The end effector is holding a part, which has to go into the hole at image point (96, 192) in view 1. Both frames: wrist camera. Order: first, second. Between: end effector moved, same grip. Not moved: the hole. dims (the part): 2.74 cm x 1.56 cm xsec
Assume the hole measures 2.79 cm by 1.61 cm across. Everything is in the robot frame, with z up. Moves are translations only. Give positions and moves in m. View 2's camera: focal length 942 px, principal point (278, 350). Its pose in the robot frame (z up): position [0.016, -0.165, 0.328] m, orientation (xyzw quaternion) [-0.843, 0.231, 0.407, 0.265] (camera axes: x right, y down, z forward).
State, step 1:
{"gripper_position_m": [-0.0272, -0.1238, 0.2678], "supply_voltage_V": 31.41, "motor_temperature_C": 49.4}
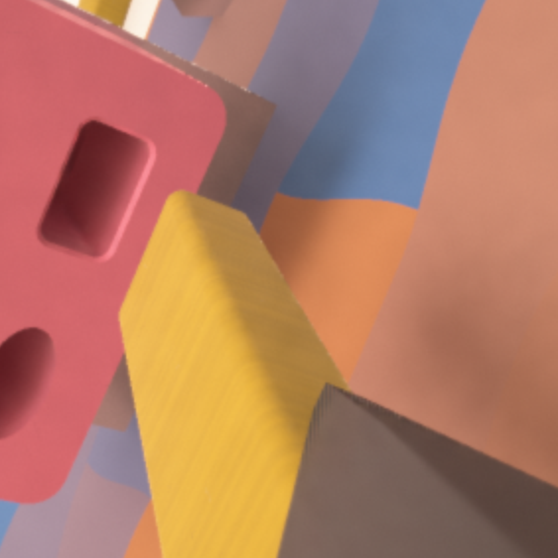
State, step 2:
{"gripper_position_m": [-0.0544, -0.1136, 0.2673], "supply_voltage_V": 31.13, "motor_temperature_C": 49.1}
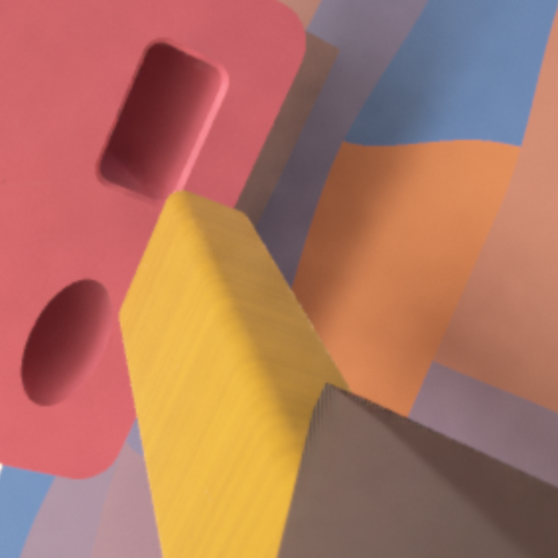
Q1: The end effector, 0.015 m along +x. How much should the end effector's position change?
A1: [0.0150, 0.0000, 0.0000]

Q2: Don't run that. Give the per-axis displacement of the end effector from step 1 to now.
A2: [-0.0272, 0.0102, -0.0005]
